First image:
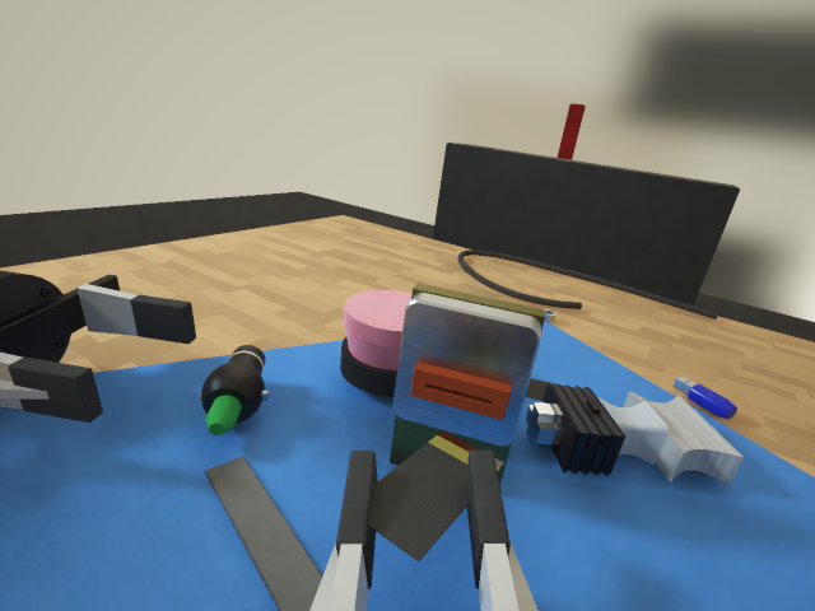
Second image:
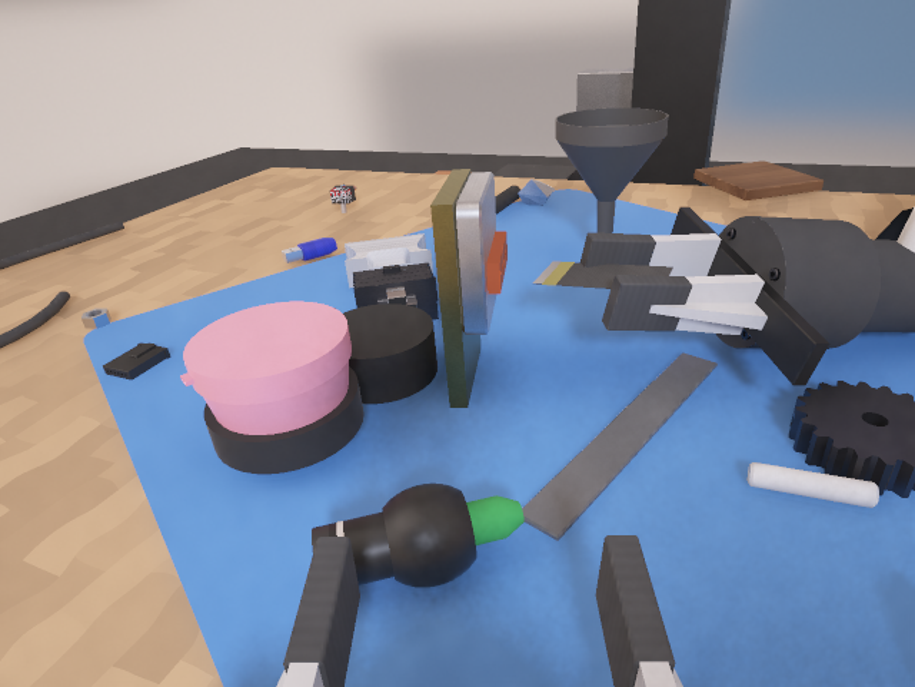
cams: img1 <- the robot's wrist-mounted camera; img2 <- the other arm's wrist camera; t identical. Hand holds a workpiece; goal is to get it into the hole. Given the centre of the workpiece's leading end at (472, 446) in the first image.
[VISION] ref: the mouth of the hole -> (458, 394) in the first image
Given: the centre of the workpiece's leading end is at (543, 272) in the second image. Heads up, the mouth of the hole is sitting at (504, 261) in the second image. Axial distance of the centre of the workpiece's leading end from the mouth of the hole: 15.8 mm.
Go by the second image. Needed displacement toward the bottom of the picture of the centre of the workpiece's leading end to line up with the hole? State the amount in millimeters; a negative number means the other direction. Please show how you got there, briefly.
Leading end at (543, 272), hole at (504, 261)
Gap along the axis ≈ 15.8 mm
Pushed straight in, it lands at (506, 272)
Its miss has a component of 11.5 px toward the bottom of the picture
Scale that way ≈ 2.4 px/mm
Offset = 11.5 / 2.4 = 4.8 mm
Final answer: -4.8
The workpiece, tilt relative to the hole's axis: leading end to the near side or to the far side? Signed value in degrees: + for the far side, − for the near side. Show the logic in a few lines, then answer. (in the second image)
If it were straight, the workpiece would be seen about 89° from end-on
It's seen about 69° from end-on
Its tail end leans 89 - 69 = 20° to the near side, so its leading end points to the far side
Final answer: 20
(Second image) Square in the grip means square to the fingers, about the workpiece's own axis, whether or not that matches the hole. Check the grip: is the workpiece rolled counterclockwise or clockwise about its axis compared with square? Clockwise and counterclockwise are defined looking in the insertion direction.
clockwise
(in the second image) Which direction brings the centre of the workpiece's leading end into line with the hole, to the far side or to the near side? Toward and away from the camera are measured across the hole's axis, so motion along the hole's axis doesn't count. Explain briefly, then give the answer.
The second image: leading end at (543, 272), hole at (504, 261)
The first image: leading end at (472, 446), hole at (458, 394)
Let g be the gap along the axis, d the offset away from the second image's camera, and s the offset downward in the second image
s ≈ 4.8 mm
In the second image it looks 16.7 mm out along the axis: 1.0 g + 0.08 d = 16.7
In the first image it looks 10.1 mm across the axis (right is positive): 0.96 d - 0.28 s = 10.1
Solving: g = 15.7 mm, d = 11.9 mm
Final answer: near side
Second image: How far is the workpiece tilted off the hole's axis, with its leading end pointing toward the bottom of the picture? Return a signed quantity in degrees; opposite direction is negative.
-3
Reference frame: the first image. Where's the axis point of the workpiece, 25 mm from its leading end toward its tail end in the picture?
(434, 482)
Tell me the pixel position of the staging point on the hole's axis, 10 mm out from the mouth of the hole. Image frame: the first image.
(453, 408)
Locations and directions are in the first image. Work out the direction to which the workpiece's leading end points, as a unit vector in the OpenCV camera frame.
[0.56, -0.18, 0.81]
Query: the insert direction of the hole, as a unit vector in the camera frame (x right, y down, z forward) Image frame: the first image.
[0.27, -0.35, 0.90]
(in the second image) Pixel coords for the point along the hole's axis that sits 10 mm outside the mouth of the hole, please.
(528, 260)
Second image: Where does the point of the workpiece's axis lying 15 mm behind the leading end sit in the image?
(577, 274)
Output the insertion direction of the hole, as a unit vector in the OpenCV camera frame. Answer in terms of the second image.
[-0.99, -0.01, 0.15]
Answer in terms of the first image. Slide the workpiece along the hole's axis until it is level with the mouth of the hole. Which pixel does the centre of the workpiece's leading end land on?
(478, 420)
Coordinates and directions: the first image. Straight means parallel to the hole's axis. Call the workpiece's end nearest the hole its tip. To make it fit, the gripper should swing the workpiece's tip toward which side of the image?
Left
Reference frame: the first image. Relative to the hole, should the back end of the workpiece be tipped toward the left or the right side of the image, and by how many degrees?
Toward the right side, 20 degrees
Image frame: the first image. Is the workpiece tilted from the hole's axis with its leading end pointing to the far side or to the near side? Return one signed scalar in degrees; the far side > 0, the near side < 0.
4
